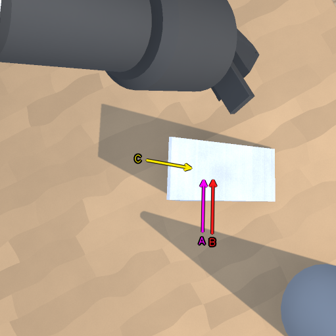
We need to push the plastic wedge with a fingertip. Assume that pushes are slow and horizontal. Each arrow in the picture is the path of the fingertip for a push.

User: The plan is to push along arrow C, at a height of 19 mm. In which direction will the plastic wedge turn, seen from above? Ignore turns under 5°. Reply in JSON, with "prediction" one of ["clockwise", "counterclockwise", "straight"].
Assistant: {"prediction": "straight"}
